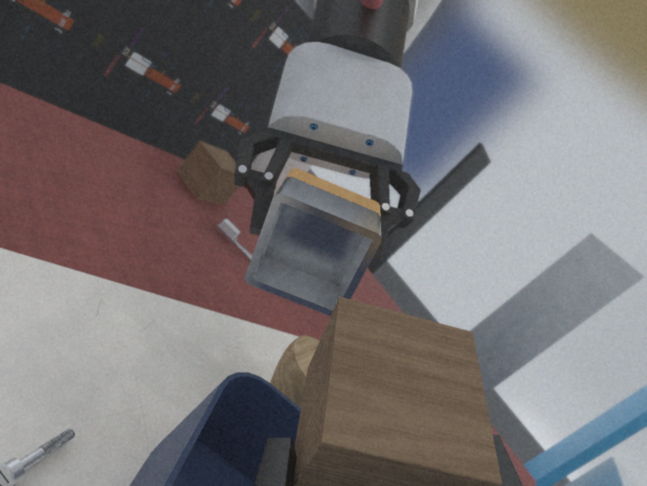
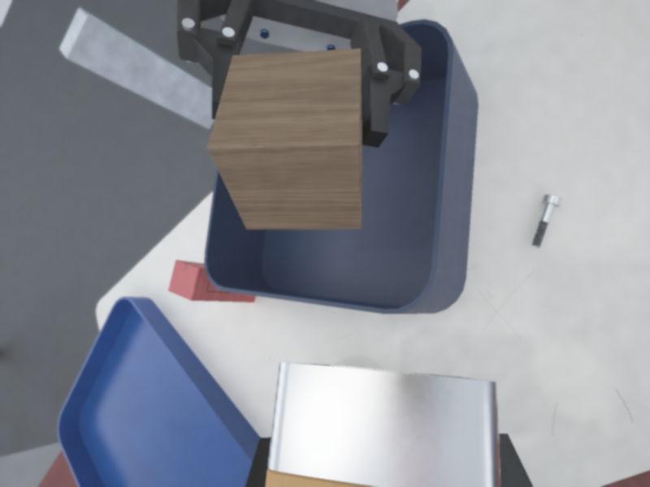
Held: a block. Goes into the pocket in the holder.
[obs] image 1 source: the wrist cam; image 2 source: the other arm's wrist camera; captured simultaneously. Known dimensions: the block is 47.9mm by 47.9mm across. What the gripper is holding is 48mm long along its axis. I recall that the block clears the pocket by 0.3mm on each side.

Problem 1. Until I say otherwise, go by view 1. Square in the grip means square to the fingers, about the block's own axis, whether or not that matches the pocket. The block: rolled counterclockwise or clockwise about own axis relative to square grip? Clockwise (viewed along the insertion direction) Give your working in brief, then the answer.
Across its leading end, its midline runs from (322, 335) to (441, 365)
Square in the fingers, that would run from (320, 348) to (447, 353)
So it's rolled about 21° clockwise
Answer: Clockwise
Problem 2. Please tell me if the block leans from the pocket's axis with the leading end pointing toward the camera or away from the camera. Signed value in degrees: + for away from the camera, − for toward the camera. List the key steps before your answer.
Leading end at (382, 350)
30 mm back along its center line: (381, 430)
If it were straight, that would be at (384, 417)
The difference has a component of 15.6 px away from the camera
At about 2.14 px/mm, that's 15.6 / 2.14 = 7.3 mm
Its rear end leans asin(7.3 / 30) = 14° that way, so its leading end points toward the camera
Answer: -14
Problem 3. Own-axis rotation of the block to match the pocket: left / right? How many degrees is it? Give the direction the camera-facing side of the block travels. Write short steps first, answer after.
Across its leading end, its midline runs from (322, 335) to (441, 365)
Matched to the pocket, that would run from (323, 331) to (438, 368)
So it's rolled about 6° left
Answer: Right, 6°
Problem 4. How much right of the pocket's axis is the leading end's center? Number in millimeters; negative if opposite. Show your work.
Leading end at (382, 350), pocket at (309, 260)
Gap along the axis ≈ 58.0 mm
Pushed straight in, it lands at (380, 271)
Its miss has a component of 71.0 px right
Scale that way ≈ 1.95 px/mm
Offset = 71.0 / 1.95 = 36.4 mm
Answer: 36.4
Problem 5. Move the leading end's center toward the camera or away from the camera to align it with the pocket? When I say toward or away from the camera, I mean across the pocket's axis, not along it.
Toward
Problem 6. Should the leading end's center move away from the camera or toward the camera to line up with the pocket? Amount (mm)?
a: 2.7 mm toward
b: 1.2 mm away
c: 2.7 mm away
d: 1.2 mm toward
d
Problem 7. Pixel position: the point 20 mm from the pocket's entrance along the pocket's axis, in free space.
(303, 281)
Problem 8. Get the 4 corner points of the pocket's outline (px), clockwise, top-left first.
(280, 201), (372, 239), (335, 311), (252, 279)
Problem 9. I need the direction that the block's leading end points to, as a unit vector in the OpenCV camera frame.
[0.12, -0.66, 0.74]
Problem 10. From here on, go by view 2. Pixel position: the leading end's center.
(293, 193)
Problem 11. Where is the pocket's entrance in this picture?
(387, 370)
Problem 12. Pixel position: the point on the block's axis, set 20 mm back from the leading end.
(298, 152)
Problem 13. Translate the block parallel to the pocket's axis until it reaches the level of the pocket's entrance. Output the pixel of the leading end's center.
(274, 360)
